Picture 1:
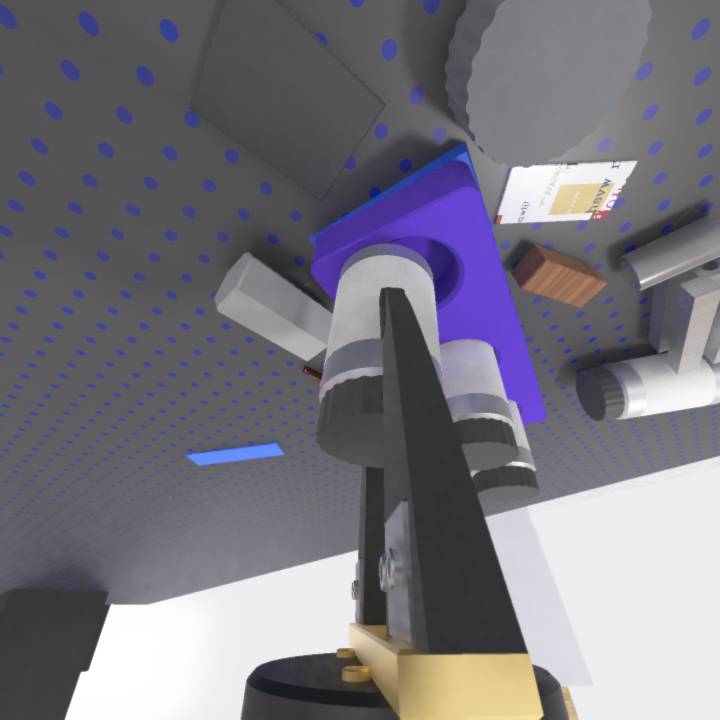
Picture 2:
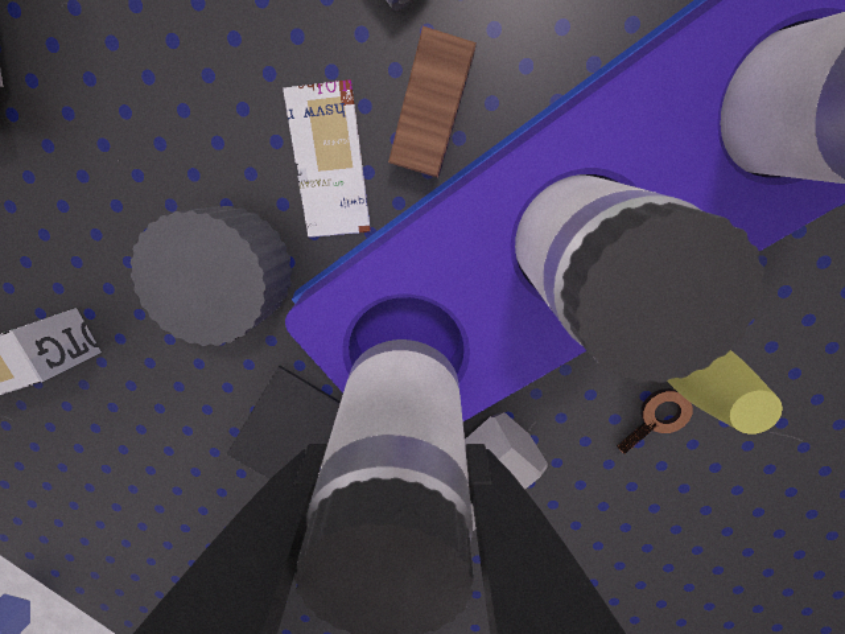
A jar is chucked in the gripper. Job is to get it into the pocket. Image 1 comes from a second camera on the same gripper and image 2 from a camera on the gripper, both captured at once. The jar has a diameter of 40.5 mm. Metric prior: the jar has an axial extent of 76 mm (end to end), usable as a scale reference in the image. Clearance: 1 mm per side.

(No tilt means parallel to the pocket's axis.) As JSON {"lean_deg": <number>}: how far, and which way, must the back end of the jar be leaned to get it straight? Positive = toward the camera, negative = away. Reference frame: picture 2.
{"lean_deg": 3}
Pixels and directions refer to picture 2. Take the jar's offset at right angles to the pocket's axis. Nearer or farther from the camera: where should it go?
nearer
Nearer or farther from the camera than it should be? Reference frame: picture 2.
farther
